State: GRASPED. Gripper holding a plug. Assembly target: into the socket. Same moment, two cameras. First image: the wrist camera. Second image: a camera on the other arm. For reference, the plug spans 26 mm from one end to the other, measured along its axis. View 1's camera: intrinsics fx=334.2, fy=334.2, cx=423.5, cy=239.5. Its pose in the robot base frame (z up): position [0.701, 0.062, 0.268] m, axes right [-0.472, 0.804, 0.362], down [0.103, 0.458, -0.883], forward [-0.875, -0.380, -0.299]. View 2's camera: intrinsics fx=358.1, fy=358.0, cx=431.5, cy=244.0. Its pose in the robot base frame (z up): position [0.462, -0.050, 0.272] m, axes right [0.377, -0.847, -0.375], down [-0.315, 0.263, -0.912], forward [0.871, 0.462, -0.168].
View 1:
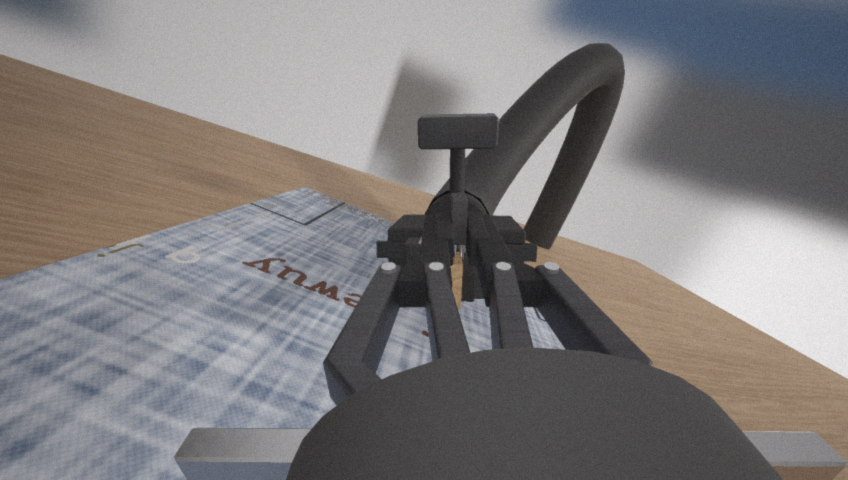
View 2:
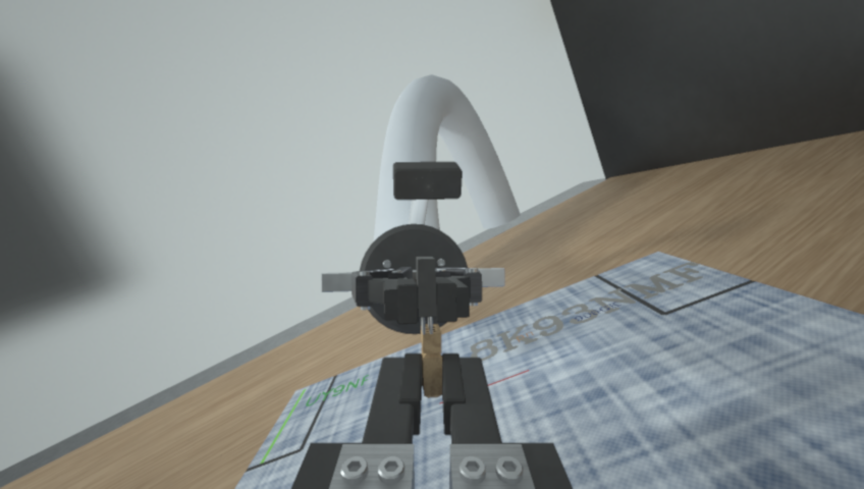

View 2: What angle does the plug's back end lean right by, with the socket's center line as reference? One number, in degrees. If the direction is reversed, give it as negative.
0
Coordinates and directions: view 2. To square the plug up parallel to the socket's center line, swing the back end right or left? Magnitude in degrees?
0°
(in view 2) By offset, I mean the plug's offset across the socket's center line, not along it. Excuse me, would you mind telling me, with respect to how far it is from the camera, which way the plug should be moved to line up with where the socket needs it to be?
Farther from the camera
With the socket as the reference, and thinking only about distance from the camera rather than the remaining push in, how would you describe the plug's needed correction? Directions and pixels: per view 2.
Further from the camera
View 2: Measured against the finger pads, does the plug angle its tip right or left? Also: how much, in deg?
0°
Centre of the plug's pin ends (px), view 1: x=457, y=252
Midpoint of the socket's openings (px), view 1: x=453, y=258
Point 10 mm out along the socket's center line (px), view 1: x=454, y=237
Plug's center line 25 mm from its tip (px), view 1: x=459, y=199
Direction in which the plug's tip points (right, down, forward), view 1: [0.01, 0.91, 0.42]
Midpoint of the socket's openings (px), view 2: x=430, y=328
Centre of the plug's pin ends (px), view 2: x=426, y=330
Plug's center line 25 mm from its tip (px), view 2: x=425, y=260
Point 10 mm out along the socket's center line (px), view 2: x=430, y=301
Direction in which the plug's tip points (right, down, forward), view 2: [0.02, 1.00, 0.04]
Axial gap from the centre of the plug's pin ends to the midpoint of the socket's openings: 0.5 mm
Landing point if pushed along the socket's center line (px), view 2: x=426, y=332
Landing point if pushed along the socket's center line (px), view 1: x=457, y=253
